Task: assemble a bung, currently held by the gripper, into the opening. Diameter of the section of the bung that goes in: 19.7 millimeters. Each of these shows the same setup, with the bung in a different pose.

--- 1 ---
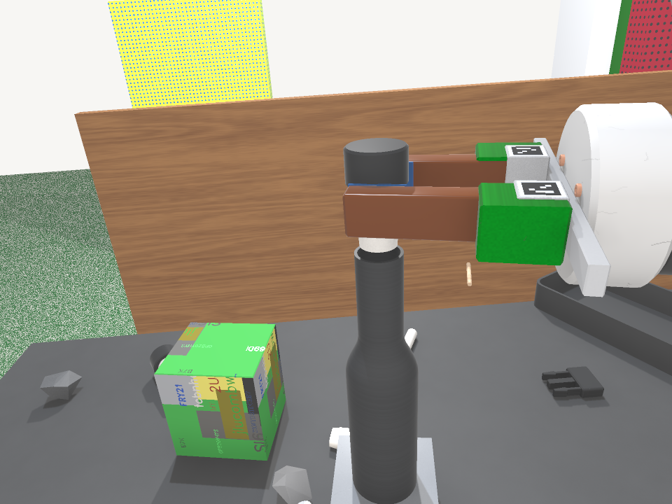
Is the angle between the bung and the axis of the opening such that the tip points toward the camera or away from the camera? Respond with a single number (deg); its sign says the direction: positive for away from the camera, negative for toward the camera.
0
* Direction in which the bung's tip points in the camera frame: [0.06, 0.90, 0.43]

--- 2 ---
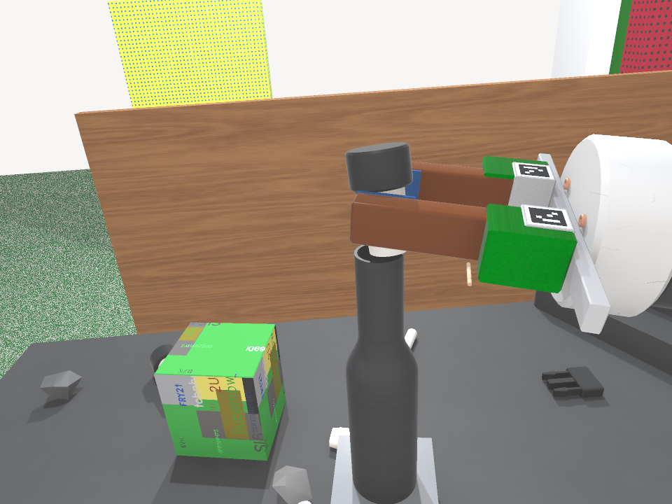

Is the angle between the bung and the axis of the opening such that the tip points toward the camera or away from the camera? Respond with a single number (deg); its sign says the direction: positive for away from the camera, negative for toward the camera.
-8
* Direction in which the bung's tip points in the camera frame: [0.15, 0.94, 0.29]

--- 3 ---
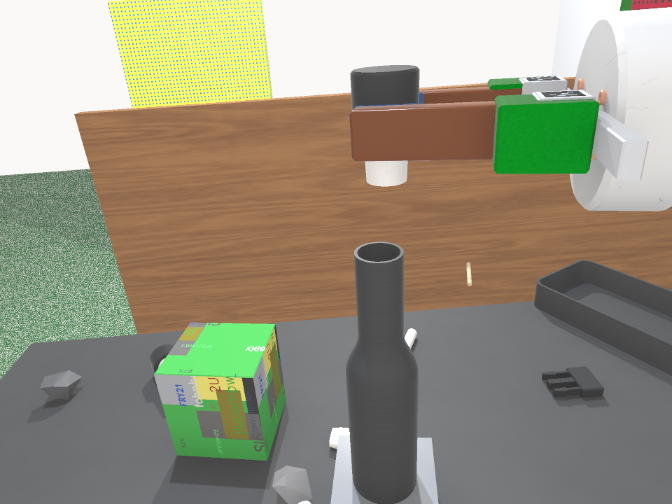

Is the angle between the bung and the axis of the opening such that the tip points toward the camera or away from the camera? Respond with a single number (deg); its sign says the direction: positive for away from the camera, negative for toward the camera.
1
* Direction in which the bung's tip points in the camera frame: [0.06, 0.90, 0.44]

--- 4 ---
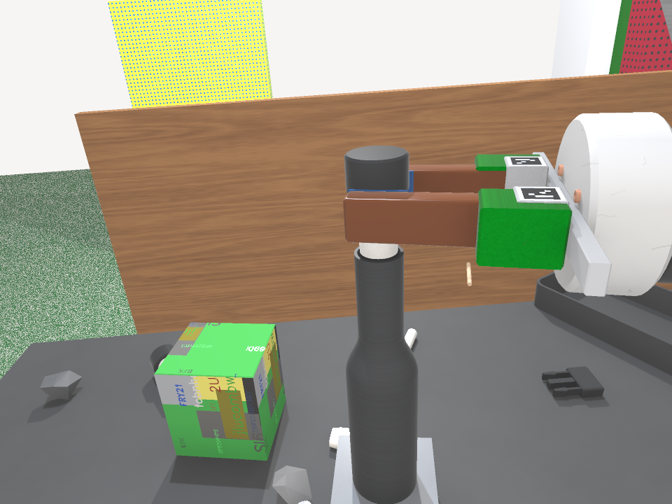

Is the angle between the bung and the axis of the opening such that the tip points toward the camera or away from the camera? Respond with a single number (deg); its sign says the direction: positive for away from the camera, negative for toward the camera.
0
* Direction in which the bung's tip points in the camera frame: [0.06, 0.90, 0.43]

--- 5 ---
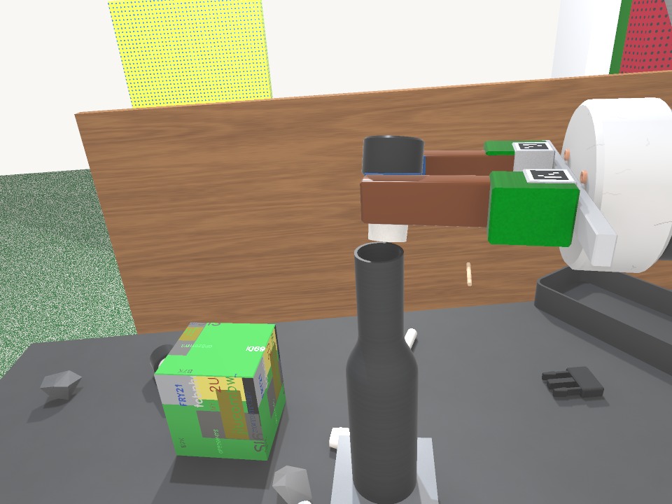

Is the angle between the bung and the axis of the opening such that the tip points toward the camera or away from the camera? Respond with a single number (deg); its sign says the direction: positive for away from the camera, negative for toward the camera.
-18
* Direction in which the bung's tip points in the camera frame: [-0.05, 0.99, 0.13]

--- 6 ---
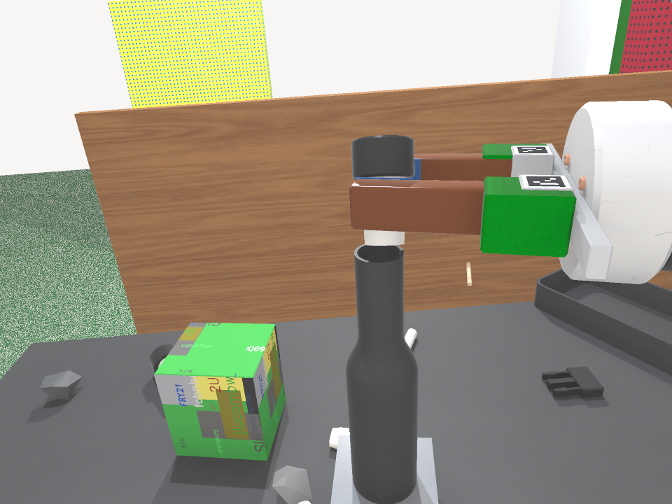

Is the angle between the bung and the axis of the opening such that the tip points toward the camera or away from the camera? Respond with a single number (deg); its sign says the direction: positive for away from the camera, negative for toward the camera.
-21
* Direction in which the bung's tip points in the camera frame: [0.03, 1.00, 0.08]

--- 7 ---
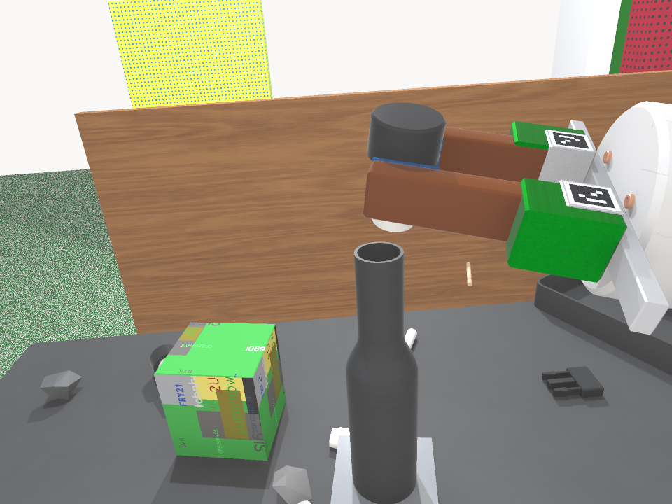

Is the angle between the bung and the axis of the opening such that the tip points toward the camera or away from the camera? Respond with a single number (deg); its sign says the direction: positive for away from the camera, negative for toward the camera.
12
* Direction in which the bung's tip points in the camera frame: [-0.05, 0.79, 0.61]
